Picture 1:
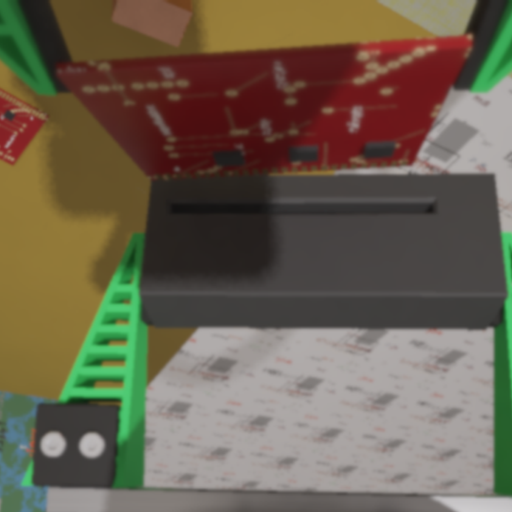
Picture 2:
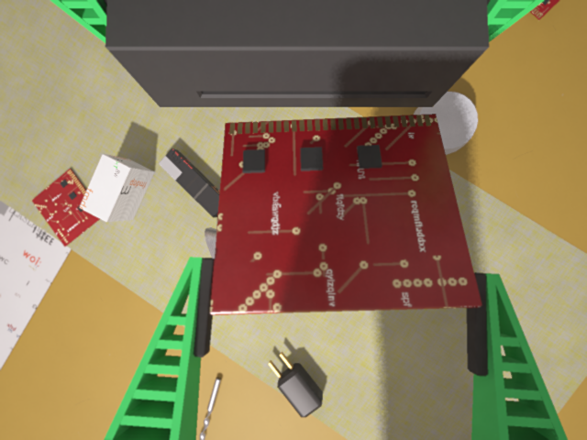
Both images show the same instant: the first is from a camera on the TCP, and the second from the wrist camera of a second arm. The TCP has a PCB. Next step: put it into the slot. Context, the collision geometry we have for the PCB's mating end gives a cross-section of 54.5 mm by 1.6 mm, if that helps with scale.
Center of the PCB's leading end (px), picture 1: (279, 170)
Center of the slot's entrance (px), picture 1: (299, 206)
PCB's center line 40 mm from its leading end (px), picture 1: (264, 86)
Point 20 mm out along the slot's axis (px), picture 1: (299, 141)
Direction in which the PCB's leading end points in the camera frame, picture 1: [0.08, -0.01, 1.00]
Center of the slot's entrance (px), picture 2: (313, 94)
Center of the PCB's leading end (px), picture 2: (329, 119)
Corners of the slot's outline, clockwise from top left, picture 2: (199, 92), (428, 92), (424, 96), (202, 96)
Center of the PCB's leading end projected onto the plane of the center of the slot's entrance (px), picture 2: (329, 104)
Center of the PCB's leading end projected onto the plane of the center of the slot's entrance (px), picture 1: (279, 182)
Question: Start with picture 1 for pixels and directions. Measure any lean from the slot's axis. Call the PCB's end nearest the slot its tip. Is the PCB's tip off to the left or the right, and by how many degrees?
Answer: The right, 2°
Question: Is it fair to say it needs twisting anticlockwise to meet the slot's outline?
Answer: No
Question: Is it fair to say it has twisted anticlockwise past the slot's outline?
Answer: Yes
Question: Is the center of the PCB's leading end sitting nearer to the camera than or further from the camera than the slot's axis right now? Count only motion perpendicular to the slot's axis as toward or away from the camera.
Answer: Further
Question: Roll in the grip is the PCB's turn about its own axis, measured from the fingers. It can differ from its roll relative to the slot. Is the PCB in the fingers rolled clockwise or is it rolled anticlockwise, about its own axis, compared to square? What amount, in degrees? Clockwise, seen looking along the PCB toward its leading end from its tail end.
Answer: Anticlockwise, 1°
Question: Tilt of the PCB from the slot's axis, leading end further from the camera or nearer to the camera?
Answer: Further
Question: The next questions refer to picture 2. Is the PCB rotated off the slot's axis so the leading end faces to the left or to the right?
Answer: Left
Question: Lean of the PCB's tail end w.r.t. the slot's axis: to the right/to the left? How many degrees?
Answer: Right, 3°
